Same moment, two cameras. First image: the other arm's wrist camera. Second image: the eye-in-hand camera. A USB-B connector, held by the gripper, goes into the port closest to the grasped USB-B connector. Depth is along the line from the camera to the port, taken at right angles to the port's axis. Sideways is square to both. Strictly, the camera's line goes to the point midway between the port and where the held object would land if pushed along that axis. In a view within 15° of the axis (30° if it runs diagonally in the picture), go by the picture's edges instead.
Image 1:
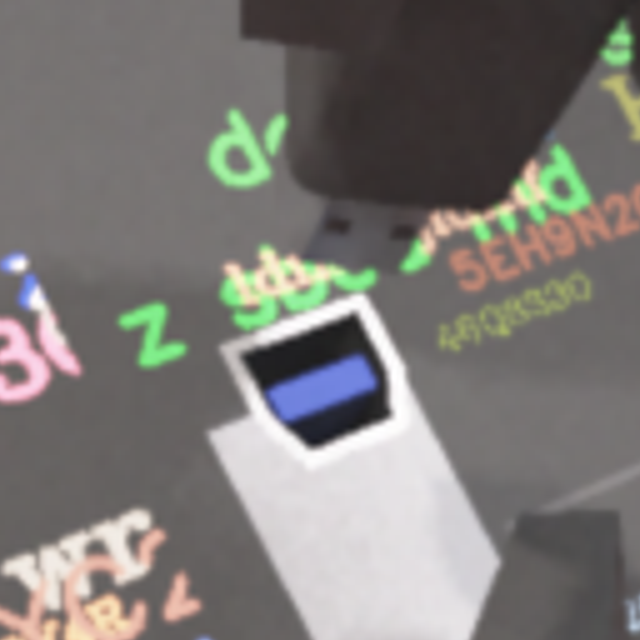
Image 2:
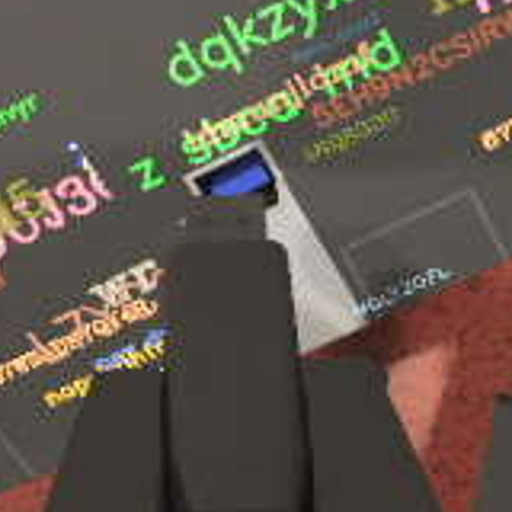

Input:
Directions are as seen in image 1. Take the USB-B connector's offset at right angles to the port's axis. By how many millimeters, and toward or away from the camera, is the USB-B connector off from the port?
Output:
3.1 mm away from the camera.

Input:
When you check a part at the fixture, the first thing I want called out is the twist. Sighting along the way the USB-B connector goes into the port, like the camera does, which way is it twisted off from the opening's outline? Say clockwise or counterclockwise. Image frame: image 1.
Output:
clockwise

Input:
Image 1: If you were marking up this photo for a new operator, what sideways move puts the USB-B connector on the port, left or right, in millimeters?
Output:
Right, 3.6 mm
